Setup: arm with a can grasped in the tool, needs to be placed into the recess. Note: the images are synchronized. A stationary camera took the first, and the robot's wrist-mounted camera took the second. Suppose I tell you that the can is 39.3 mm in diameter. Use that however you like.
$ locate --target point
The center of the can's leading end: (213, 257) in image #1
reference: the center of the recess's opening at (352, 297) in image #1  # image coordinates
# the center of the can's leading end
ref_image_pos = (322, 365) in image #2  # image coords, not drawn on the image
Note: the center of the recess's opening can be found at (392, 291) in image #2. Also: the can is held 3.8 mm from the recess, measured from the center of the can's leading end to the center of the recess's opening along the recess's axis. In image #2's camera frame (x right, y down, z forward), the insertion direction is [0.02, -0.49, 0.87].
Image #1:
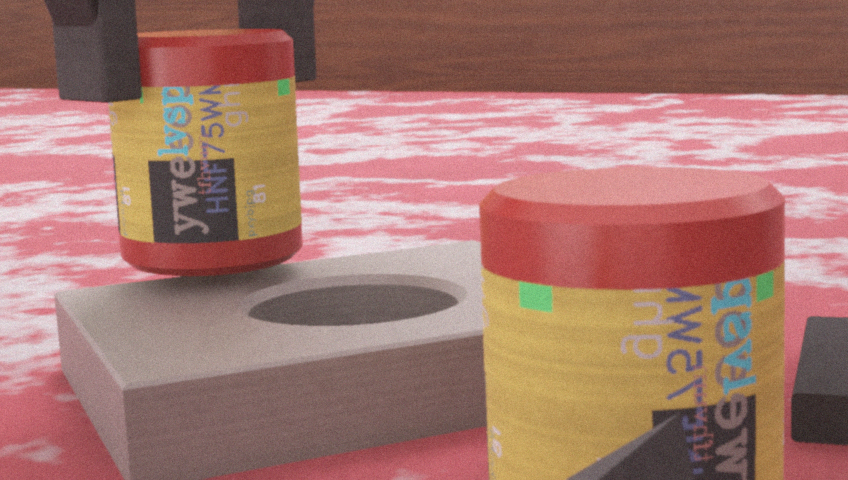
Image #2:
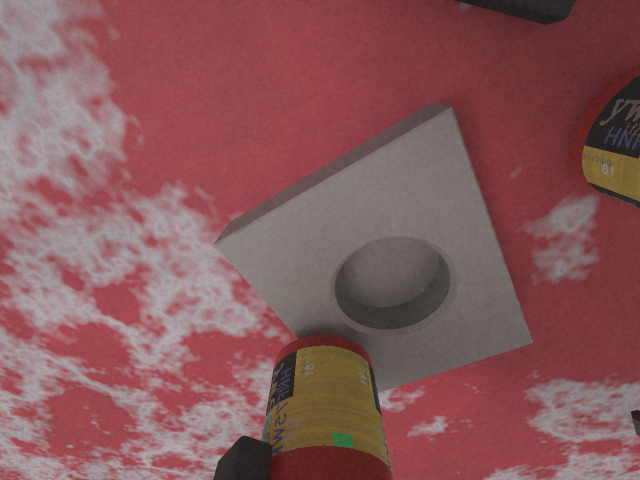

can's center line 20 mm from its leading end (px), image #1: (207, 167)
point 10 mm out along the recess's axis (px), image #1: (350, 247)
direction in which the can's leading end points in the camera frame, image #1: [0.03, 0.98, 0.20]
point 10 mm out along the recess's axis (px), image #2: (398, 311)
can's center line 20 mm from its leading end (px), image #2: (323, 415)
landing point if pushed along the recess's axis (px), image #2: (323, 357)
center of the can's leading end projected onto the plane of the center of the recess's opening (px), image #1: (214, 274)

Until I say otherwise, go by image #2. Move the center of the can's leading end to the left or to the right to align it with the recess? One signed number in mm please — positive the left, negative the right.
-29.4

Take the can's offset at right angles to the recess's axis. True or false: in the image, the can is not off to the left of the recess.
False

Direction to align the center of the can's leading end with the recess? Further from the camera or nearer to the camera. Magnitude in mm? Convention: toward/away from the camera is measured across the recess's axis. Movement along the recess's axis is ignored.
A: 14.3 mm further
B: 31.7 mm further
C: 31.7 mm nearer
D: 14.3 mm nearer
C

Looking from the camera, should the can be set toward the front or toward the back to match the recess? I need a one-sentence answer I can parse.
It should be set toward the front.

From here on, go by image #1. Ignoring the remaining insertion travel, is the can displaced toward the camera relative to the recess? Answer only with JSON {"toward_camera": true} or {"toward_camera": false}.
{"toward_camera": false}

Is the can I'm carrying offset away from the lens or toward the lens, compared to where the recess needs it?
It's offset away from the lens.
